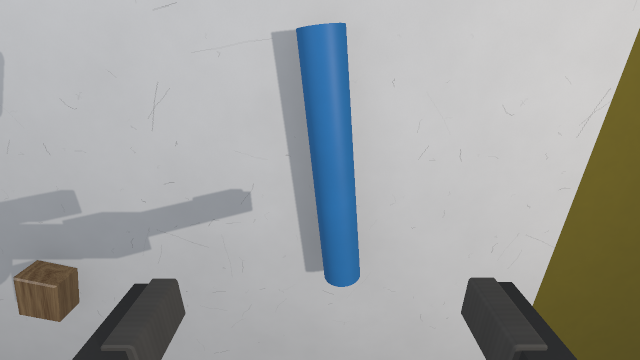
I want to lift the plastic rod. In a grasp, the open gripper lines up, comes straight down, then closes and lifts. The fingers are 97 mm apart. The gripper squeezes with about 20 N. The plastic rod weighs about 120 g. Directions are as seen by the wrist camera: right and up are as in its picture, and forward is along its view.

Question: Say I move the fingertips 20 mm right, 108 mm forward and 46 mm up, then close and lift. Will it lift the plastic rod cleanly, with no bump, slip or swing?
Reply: Yes
